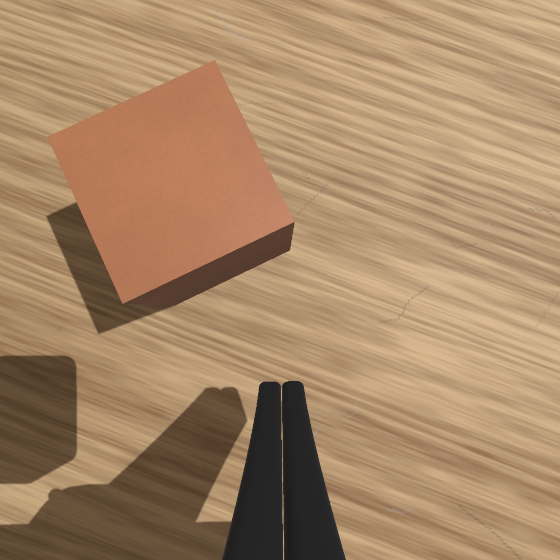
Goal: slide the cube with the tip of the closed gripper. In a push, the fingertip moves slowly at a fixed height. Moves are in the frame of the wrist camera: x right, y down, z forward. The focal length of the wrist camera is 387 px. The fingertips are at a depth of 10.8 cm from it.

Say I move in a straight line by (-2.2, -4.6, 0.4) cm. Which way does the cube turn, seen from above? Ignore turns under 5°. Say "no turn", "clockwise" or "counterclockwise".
no turn

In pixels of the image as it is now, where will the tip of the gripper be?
(203, 239)

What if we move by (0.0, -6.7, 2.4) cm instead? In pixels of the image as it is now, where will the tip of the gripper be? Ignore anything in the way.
(281, 184)

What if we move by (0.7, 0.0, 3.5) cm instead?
(301, 373)

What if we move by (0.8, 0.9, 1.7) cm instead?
(307, 414)

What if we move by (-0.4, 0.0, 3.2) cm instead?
(270, 374)

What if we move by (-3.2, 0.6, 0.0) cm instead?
(165, 426)
